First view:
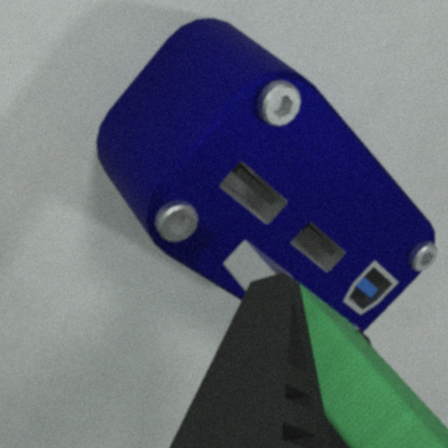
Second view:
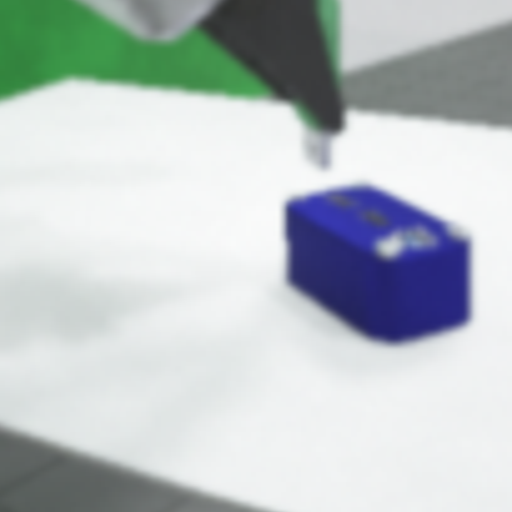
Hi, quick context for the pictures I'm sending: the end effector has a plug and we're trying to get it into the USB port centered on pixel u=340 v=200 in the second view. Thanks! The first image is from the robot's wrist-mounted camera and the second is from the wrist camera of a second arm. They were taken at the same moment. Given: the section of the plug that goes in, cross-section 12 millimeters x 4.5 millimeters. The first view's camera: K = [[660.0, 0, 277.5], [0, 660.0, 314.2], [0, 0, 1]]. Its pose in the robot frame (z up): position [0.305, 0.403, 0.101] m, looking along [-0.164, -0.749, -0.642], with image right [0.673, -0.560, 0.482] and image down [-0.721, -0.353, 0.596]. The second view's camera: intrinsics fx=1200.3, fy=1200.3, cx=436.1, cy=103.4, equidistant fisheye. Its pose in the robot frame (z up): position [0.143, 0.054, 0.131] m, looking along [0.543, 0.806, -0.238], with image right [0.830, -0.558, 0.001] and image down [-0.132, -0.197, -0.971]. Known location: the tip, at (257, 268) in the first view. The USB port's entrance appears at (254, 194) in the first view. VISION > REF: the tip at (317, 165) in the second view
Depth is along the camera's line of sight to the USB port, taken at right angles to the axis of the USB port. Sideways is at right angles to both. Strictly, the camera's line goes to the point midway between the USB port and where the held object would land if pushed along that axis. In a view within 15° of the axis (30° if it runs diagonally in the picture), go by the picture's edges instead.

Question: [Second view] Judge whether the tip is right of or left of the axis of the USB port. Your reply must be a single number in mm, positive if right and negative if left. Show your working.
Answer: Tip at (317, 165), USB port at (340, 200)
Gap along the axis ≈ 11.2 mm
Pushed straight in, it lands at (318, 204)
Its miss has a component of 22.3 px left
Scale that way ≈ 3.55 px/mm
Offset = 22.3 / 3.55 = 6.3 mm
So: -6.3

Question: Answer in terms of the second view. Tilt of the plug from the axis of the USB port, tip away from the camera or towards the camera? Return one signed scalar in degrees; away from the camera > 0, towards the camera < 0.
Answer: 3

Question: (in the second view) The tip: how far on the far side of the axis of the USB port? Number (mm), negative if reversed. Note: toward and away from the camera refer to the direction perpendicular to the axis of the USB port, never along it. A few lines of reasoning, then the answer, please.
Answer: The second view: tip at (317, 165), USB port at (340, 200)
The first view: tip at (257, 268), USB port at (254, 194)
Let g be the gap along the axis, d the offset away from the second view's camera, and s the offset to the right in the second view
s ≈ -6.3 mm
In the second view it looks 9.7 mm out along the axis: 0.95 g + 0.31 d = 9.7
In the first view it looks 7.6 mm out along the axis: 0.66 g - 0.69 d + 0.3 s = 7.6
Solving: g = 11.2 mm, d = -3.0 mm
So: -3.0
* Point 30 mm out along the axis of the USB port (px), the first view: (368, 312)
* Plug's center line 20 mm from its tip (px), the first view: (336, 360)
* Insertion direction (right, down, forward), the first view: [-0.48, -0.60, 0.64]
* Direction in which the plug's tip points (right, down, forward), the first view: [-0.51, -0.61, 0.60]
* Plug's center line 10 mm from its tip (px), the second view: (317, 131)
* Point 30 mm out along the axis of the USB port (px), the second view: (338, 96)
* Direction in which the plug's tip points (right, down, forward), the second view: [-0.03, 0.96, 0.28]
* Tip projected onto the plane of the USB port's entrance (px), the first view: (223, 227)
